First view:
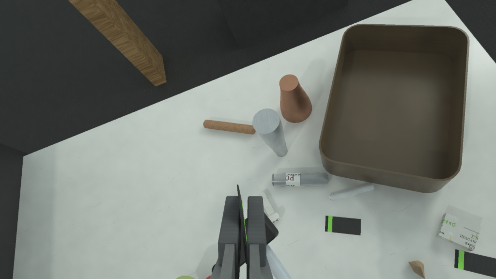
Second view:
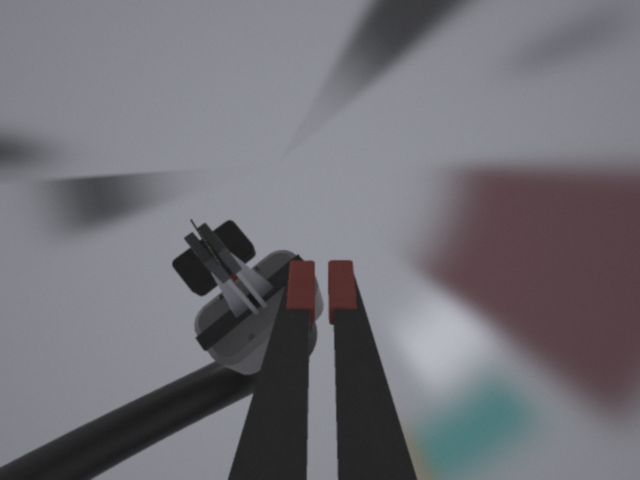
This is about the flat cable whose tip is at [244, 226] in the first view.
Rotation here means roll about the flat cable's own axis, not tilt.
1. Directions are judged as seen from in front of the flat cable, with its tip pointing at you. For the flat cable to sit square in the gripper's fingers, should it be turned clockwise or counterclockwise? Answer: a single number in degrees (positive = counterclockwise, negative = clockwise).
7
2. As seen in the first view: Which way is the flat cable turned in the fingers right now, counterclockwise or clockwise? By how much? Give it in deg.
counterclockwise, 7 deg
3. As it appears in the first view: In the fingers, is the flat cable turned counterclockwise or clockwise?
counterclockwise
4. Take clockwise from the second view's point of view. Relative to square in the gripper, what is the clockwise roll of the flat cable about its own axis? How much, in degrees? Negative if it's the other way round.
7
